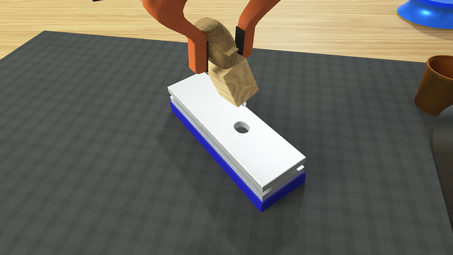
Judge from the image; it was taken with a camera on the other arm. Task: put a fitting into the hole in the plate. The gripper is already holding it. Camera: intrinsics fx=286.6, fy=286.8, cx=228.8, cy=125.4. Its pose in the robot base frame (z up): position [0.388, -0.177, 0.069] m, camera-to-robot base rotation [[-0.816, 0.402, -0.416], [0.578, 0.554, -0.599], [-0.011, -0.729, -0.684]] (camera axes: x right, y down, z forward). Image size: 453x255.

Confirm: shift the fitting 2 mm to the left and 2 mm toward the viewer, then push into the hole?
Not yet. Tilt the fitting's rear end 17° to the right and 2° away from the viewer, pivoting on its leading end. Then make that move, and guide it straight in.

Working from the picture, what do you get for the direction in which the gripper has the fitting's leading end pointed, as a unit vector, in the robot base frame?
[-0.33, 0.14, -0.94]

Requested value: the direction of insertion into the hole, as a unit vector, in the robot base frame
[-0.07, 0.00, -1.00]

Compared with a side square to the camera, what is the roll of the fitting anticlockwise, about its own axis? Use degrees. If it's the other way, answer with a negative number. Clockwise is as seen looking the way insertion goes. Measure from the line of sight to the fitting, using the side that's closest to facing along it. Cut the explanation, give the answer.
21

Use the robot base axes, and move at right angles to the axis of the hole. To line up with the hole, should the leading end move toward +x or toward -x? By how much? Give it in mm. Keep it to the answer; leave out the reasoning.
+x, 3 mm

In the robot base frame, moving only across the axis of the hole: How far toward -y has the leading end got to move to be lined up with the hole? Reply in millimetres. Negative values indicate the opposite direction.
0

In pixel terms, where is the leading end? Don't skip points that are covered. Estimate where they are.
[243, 103]

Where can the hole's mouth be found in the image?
[241, 127]

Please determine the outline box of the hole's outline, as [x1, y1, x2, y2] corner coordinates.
[233, 121, 249, 133]

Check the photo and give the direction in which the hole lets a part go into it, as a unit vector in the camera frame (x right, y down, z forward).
[0.07, 0.70, 0.71]

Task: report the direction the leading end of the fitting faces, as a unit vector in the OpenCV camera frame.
[0.36, 0.63, 0.69]

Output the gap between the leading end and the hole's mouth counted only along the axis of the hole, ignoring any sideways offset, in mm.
19 mm

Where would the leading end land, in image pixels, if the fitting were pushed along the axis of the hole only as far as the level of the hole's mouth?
[244, 124]

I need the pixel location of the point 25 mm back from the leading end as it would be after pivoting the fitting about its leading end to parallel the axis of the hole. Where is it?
[242, 70]

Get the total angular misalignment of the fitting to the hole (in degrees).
17°
